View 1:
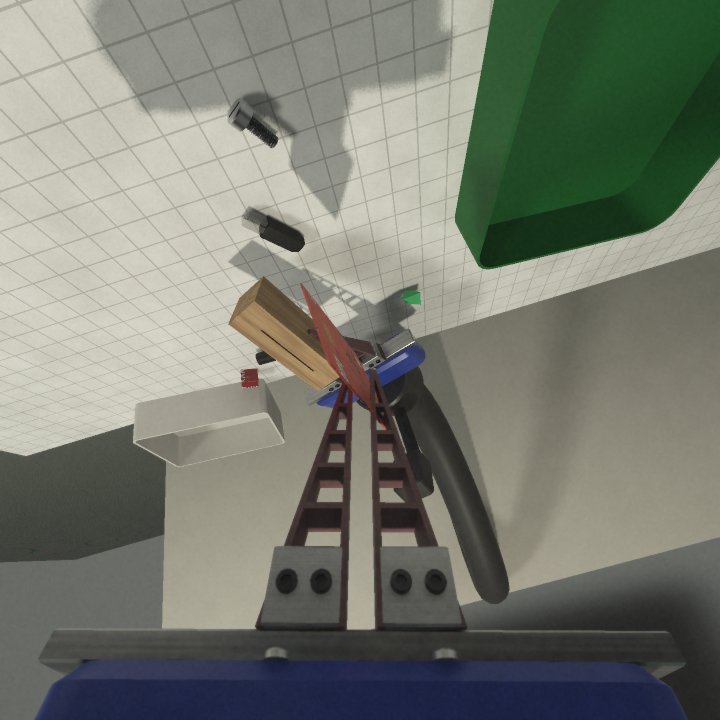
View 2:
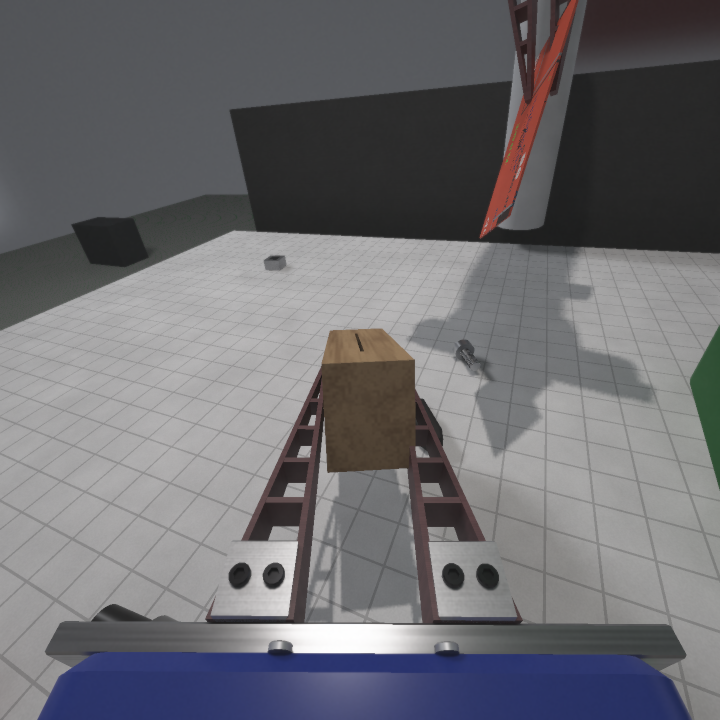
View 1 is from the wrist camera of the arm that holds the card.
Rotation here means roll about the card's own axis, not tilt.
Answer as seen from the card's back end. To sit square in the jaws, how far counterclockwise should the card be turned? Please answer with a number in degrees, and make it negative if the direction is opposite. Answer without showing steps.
-32
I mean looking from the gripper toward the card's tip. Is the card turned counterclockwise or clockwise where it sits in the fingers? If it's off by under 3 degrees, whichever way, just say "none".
Counterclockwise
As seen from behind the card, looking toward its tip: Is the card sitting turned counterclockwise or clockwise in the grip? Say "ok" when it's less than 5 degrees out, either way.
Counterclockwise
